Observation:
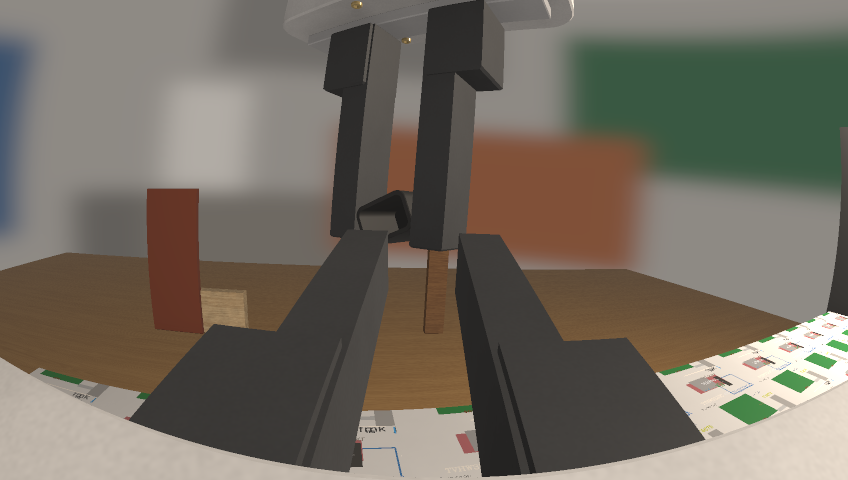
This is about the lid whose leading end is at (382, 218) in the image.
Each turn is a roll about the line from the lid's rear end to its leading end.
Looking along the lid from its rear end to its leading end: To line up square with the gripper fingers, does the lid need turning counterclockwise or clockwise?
Counterclockwise

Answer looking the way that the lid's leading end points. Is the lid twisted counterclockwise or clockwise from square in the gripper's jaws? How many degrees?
Clockwise, 24°
